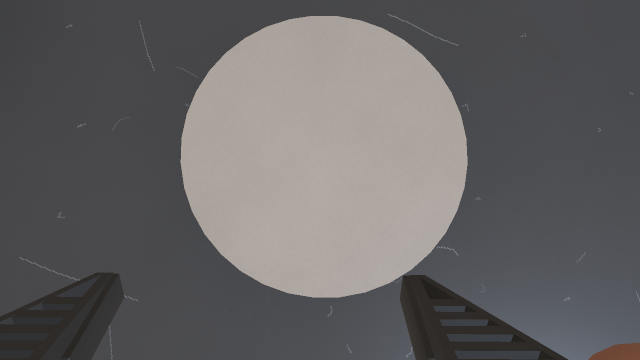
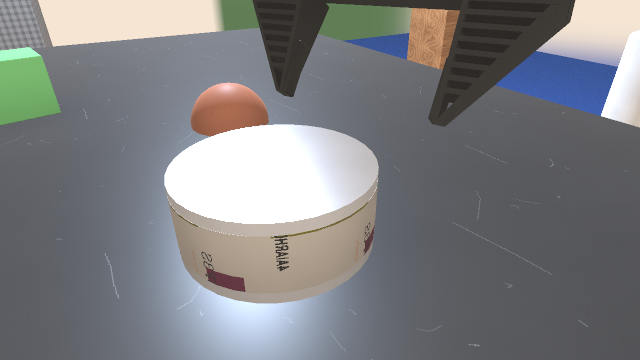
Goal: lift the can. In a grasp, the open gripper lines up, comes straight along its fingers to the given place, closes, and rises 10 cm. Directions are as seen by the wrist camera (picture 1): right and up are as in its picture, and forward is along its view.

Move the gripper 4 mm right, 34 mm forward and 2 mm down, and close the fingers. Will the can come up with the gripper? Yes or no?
No
